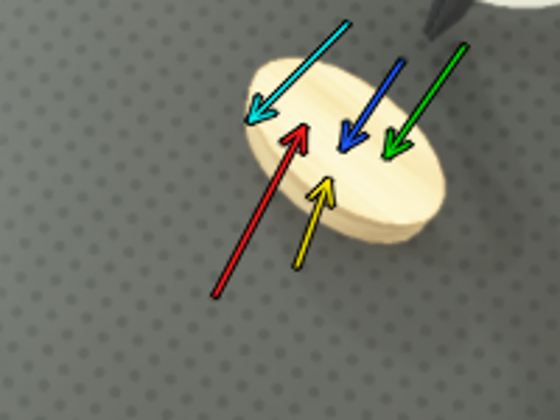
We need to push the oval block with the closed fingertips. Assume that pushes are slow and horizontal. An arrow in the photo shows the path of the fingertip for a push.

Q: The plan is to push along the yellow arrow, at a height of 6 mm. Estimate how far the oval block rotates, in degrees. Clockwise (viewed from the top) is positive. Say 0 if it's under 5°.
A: 0
